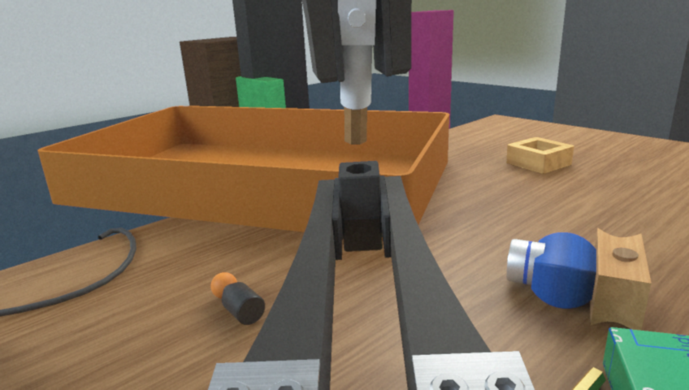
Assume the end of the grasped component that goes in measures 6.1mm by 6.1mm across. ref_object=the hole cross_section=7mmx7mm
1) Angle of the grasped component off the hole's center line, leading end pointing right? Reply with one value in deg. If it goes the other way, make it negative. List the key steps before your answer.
Leading end at x=355, y=139
30 mm back along its center line: x=356, y=29
If it were straight, that would be at x=348, y=26
The difference has a component of 7.1 px right
At about 4.07 px/mm, that's 7.1 / 4.07 = 1.7 mm
Its back end leans asin(1.7 / 30) = 3° that way, so its leading end points left
Answer: -3

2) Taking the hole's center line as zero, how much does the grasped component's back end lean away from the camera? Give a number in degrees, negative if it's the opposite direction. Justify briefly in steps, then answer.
If it were straight, the grasped component would be seen about 70° from end-on
It's seen about 61° from end-on
Its back end leans 70 - 61 = 9° toward the camera, so its leading end points away from the camera
Answer: -9

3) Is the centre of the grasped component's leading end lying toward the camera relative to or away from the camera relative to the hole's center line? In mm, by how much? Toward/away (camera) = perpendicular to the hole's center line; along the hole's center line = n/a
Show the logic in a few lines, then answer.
Leading end at x=355, y=139, hole at x=358, y=168
Gap along the axis ≈ 7.9 mm
Pushed straight in, it lands at x=357, y=165
Its miss has a component of 3.1 px away from the camera
Scale that way ≈ 1.38 px/mm
Offset = 3.1 / 1.38 = 2.2 mm
Answer: Away, 2.2 mm

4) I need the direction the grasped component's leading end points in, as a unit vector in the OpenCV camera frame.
[0.01, 0.82, 0.57]
